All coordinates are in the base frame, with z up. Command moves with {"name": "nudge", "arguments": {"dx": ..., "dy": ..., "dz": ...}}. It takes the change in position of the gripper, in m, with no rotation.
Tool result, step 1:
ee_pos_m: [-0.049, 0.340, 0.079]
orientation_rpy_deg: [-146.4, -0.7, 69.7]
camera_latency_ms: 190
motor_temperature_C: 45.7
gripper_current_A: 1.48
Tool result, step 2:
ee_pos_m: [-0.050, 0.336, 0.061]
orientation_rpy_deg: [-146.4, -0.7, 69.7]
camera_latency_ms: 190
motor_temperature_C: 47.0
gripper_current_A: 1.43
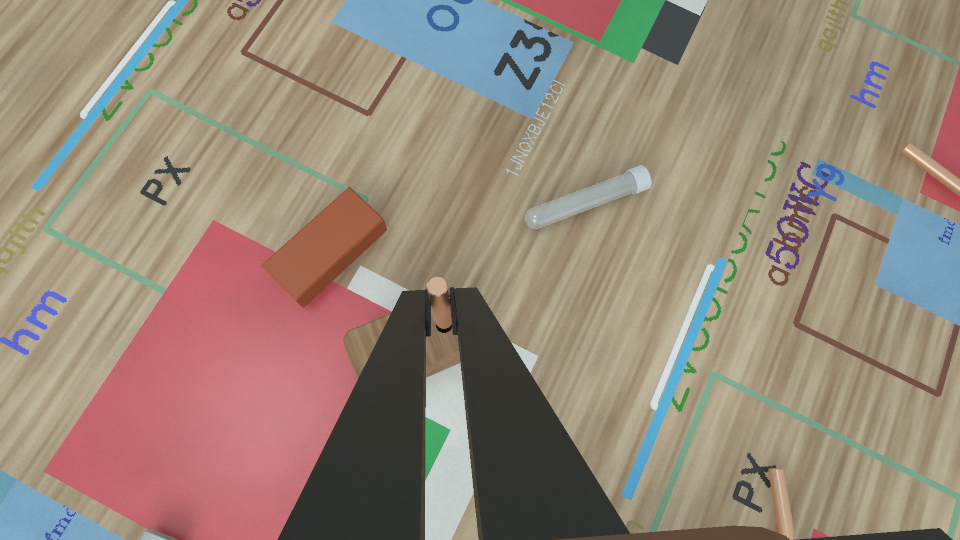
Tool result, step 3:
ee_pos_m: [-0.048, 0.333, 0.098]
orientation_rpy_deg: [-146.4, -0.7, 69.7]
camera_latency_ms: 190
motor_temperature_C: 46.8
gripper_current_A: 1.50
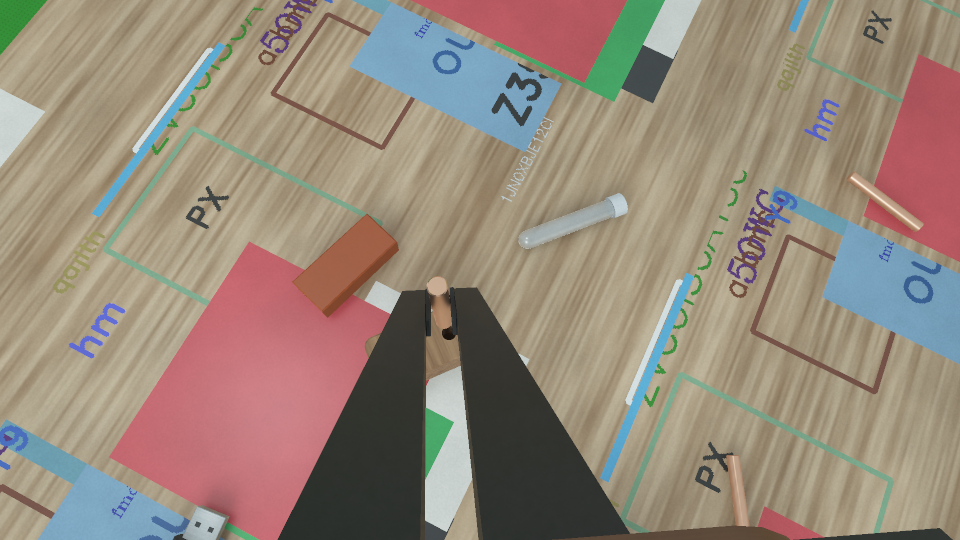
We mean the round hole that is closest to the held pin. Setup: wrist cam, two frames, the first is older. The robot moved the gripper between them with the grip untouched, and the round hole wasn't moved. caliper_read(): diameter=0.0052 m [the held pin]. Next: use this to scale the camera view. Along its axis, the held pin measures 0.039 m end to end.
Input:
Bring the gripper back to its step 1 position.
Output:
{"name": "nudge", "arguments": {"dx": -0.001, "dy": 0.007, "dz": -0.019}}
